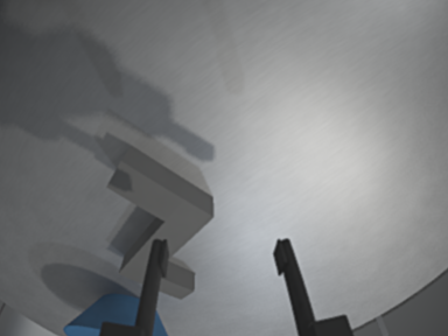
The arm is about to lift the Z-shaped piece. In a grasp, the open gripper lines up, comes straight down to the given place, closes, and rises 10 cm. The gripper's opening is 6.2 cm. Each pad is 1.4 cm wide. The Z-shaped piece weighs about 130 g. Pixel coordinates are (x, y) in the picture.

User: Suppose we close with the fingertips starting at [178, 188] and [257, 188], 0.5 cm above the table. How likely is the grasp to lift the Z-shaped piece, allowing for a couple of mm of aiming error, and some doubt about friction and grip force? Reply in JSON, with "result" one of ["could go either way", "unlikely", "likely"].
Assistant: {"result": "unlikely"}
